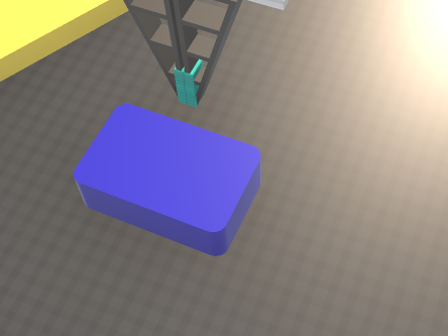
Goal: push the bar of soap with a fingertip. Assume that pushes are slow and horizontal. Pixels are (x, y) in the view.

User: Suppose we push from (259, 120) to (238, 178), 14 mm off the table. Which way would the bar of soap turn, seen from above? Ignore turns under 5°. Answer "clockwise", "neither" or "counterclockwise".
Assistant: clockwise
